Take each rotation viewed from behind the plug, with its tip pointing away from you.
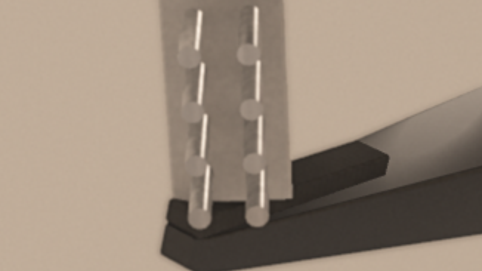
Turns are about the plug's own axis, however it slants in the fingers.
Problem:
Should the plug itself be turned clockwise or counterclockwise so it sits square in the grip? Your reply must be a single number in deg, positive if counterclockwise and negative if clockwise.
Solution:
+14
